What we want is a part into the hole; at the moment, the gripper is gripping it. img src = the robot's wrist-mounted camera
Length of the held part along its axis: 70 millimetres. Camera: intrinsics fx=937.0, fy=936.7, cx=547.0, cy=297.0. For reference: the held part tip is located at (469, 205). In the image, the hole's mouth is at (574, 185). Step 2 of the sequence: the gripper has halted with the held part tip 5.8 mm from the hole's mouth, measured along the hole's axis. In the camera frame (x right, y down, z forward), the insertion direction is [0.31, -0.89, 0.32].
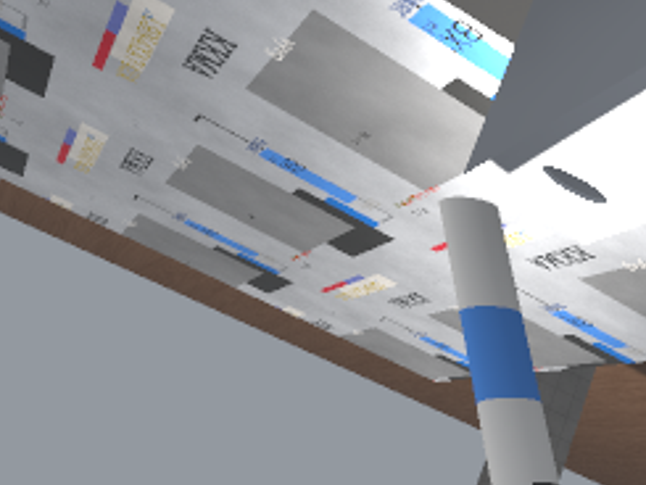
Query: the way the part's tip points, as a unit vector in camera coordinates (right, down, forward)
[-0.21, -0.86, 0.46]
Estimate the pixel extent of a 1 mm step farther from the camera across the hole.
3.0
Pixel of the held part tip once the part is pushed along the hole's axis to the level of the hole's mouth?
(481, 173)
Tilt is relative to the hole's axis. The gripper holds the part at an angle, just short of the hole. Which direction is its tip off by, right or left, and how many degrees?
Left, 28 degrees
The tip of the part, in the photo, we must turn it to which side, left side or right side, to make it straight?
right
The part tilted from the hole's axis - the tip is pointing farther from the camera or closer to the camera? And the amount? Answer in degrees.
farther, 15 deg
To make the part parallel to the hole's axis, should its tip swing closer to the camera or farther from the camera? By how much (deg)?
closer, 15 deg
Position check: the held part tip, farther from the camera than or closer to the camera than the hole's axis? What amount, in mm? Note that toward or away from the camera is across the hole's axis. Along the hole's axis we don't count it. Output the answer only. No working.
farther, 7.9 mm
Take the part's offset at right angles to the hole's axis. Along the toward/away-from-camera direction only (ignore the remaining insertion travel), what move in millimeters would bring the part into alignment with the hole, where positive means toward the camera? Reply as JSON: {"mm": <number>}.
{"mm": 7.9}
